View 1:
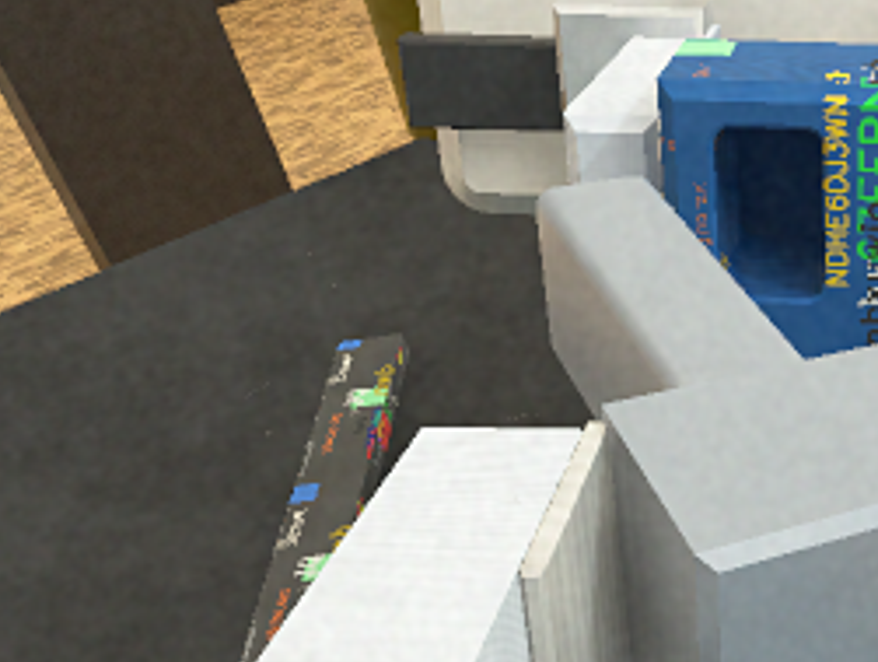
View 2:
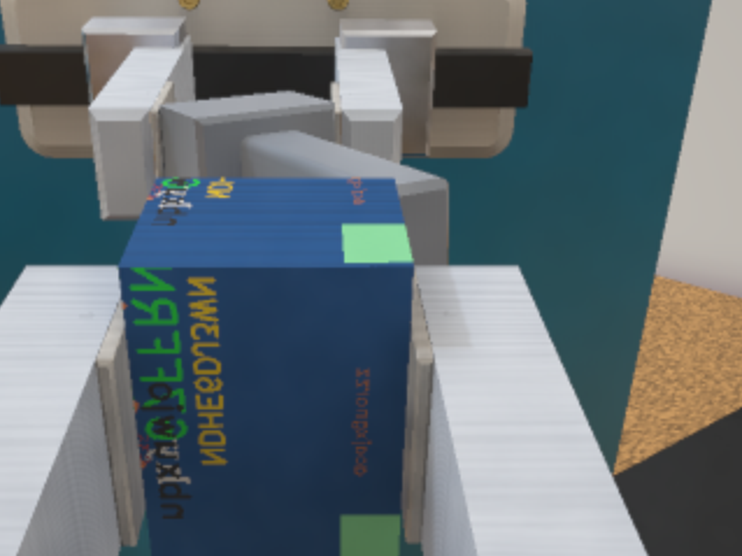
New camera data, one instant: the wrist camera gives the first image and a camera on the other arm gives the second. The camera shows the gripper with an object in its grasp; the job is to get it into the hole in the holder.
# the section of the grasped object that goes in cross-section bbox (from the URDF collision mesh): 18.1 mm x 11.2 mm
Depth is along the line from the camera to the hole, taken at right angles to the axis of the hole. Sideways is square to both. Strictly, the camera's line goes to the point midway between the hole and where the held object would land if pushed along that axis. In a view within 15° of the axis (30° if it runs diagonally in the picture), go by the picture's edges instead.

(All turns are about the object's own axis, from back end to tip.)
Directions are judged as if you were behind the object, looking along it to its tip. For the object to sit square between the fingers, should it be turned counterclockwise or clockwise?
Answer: Counterclockwise
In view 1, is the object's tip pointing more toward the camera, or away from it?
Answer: Away
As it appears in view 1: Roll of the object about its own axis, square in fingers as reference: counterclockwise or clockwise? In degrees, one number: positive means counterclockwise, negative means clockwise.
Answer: -2
